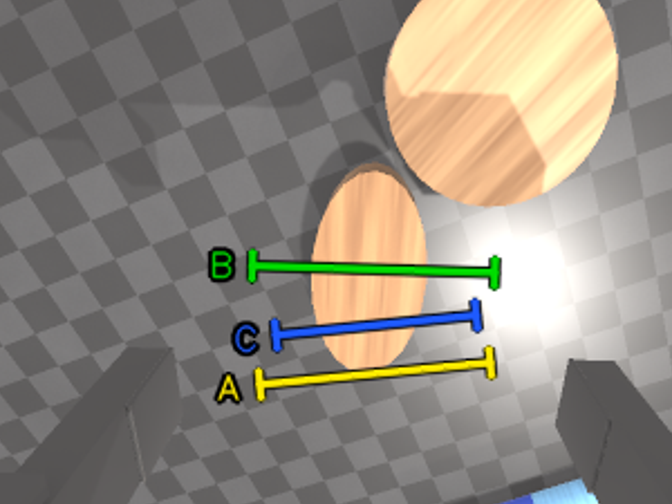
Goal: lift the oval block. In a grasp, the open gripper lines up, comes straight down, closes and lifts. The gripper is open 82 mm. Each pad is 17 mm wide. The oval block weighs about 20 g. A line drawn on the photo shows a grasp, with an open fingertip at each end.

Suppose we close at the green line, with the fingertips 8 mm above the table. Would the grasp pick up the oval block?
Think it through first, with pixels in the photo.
Open fingertips: (252, 265) and (494, 272)
Way in: clear.
The fingers overlap it by 8 mm from their tips.
Width at the pads: 36 mm
Once gripped, the pads press on it head-on.
Weight: about 20 g
Center of mass: (369, 271), 1 mm horizontally from the middle of where it's gripped
The pads can hold that.
Answer: Yes.
